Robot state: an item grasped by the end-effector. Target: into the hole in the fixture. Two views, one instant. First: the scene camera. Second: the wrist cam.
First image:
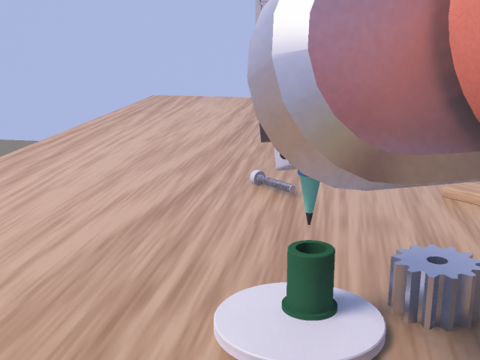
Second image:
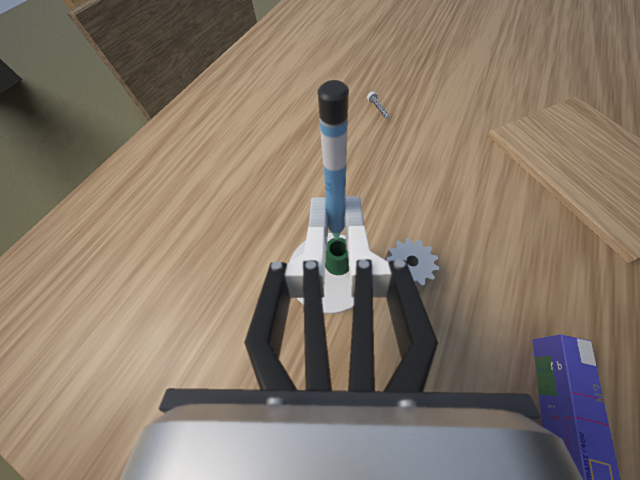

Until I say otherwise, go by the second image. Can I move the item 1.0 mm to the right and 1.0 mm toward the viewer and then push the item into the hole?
Yes. It's already straight, so go ahead.
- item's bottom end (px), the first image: [308, 224]
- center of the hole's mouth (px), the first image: [311, 248]
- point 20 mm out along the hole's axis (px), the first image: [312, 201]
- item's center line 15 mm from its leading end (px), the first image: [310, 189]
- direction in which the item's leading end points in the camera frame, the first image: [0.00, 0.97, 0.26]
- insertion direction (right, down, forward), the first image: [0.00, 0.97, 0.26]
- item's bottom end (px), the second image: [336, 241]
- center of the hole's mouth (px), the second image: [338, 248]
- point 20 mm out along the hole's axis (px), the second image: [337, 235]
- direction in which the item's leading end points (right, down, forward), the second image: [0.07, 0.46, 0.89]
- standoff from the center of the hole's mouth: 10.0 mm
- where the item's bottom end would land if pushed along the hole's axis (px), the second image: [336, 247]
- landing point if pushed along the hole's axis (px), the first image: [308, 247]
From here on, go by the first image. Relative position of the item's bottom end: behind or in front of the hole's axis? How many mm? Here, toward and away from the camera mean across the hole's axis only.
behind, 0.5 mm
